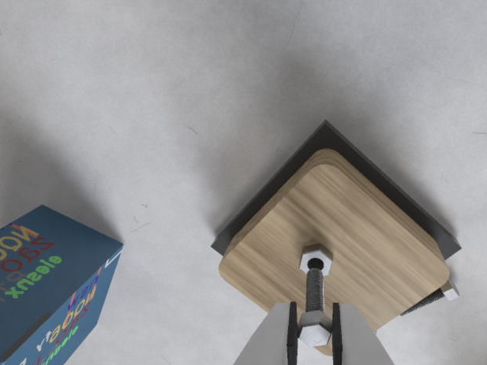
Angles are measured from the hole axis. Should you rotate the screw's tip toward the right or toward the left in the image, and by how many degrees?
Toward the right, 3°
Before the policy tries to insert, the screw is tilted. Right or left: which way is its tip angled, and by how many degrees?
Left, 3 degrees
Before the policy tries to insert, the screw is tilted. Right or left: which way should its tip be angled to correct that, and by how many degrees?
Right, 3 degrees
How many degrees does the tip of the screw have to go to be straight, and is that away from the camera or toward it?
2°, away from the camera
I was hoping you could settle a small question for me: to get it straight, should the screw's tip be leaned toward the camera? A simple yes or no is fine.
No
